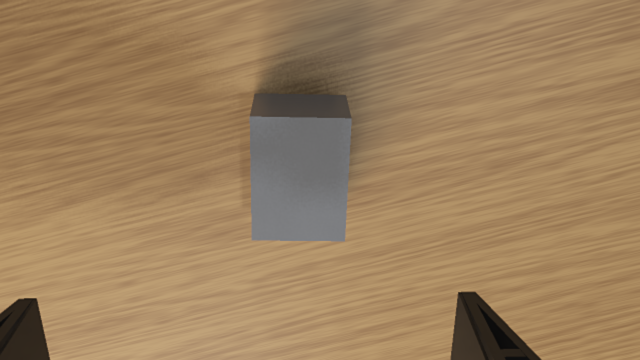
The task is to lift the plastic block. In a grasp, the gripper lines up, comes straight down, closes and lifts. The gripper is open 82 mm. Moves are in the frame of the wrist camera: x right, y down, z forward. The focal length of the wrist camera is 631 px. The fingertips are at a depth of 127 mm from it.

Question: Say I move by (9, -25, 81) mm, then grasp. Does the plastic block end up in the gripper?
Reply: No

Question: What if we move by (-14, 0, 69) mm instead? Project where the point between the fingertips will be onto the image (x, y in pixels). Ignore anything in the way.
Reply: (232, 277)

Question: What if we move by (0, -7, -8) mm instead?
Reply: (247, 303)
